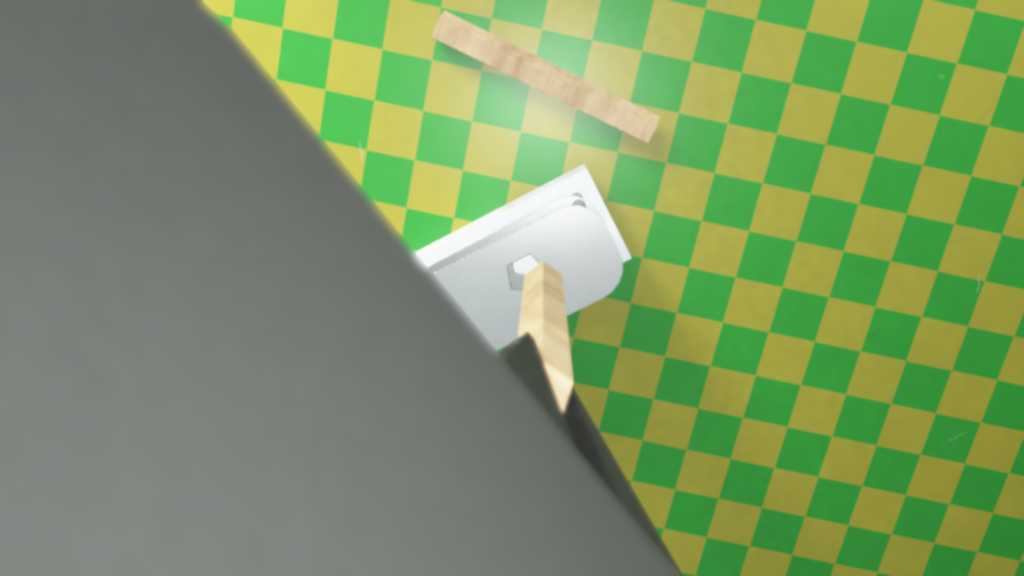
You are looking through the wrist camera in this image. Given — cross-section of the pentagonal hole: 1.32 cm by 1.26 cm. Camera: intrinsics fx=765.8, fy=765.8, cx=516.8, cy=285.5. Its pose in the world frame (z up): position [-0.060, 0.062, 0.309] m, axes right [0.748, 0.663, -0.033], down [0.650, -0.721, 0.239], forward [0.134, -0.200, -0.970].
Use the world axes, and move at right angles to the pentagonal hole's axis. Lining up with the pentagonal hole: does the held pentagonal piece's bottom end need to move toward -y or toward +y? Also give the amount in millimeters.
-y, 6 mm
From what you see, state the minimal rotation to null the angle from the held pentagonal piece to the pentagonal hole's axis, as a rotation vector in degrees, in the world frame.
[0, 0, 0]
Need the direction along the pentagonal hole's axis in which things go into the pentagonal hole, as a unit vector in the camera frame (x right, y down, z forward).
[0.03, -0.24, 0.97]
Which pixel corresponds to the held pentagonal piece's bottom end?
x=543, y=279
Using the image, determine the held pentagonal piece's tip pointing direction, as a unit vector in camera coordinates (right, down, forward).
[0.03, -0.24, 0.97]
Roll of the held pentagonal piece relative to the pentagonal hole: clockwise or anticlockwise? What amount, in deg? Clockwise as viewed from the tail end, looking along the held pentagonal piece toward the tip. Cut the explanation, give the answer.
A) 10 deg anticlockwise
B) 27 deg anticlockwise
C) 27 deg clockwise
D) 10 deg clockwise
A
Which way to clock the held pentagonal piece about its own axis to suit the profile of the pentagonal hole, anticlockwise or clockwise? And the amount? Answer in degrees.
clockwise, 10 deg
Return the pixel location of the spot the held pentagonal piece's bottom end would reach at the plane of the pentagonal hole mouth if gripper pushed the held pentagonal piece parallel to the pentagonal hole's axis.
x=543, y=266
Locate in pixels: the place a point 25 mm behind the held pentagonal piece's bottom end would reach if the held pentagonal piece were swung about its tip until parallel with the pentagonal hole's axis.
x=543, y=301
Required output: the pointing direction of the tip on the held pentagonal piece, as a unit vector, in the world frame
[0.00, 0.00, -1.00]
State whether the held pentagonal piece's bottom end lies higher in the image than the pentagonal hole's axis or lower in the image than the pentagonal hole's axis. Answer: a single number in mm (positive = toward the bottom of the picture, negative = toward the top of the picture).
-3
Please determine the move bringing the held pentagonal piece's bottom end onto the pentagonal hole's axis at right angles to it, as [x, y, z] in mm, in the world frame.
[-2.3, -5.8, 0.0]
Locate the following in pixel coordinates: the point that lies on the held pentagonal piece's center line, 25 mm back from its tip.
x=543, y=301
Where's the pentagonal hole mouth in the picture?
x=526, y=275
